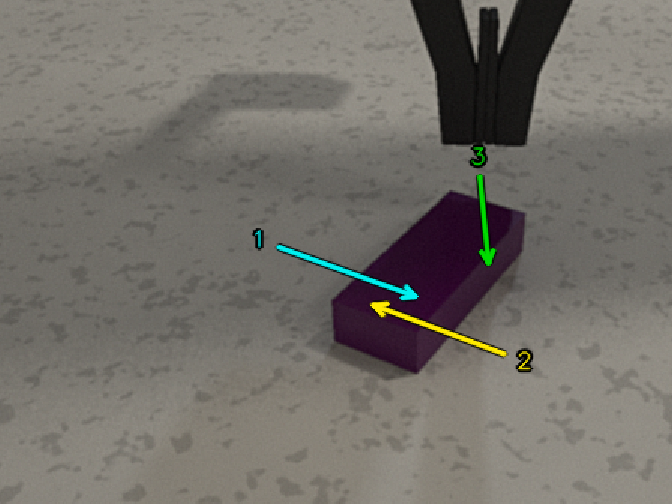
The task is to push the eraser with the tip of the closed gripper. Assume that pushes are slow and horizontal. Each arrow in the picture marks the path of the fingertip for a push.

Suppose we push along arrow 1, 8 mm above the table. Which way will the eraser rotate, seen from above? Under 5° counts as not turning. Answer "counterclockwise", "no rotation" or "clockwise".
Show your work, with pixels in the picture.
The push goes from [279, 246] to [415, 296].
In the picture, it goes mostly right.
The center of mass is at [435, 273]. Projected to the push's height, it's at [435, 268].
The push's line passes below the center of mass.
Pushing right, below the center of mass, turns it counterclockwise.
Answer: counterclockwise
